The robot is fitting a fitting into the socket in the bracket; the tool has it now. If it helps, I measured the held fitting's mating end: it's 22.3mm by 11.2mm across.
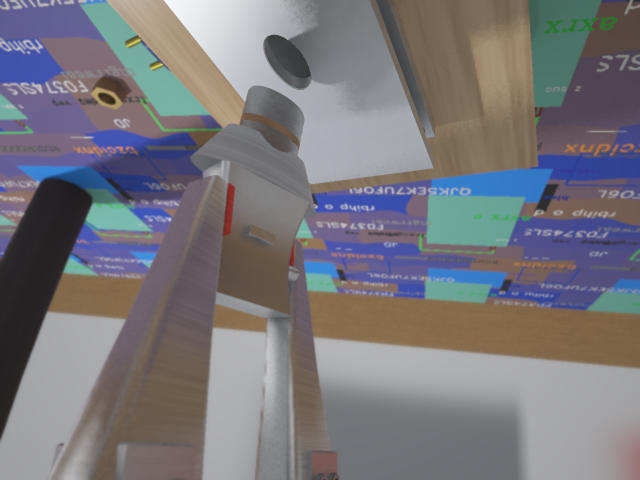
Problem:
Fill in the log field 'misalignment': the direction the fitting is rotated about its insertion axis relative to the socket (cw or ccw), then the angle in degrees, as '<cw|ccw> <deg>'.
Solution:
ccw 22

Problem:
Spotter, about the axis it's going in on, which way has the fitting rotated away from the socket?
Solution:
Counterclockwise
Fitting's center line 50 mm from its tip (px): (246, 243)
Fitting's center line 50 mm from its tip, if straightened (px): (246, 238)
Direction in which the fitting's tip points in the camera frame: [0.15, -0.93, 0.35]

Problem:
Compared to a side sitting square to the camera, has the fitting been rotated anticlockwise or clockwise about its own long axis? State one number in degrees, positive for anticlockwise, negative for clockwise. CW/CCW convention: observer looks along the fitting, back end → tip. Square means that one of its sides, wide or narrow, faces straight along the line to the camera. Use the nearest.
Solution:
-29
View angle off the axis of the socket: 45°
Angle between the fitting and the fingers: 10°
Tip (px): (277, 103)
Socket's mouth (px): (288, 64)
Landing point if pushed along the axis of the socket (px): (284, 75)

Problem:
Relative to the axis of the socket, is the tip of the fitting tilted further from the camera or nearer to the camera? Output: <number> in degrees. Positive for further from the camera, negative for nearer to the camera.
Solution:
-5

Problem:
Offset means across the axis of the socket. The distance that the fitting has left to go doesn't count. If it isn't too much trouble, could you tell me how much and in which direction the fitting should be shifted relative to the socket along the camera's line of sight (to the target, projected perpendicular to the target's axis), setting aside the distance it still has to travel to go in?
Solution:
5.7 mm toward the camera

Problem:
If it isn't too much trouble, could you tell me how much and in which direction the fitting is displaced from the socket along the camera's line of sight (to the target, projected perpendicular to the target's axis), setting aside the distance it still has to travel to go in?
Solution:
5.7 mm away from the camera

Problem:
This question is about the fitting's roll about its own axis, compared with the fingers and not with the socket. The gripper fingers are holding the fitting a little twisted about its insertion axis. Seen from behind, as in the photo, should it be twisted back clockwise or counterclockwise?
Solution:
Clockwise
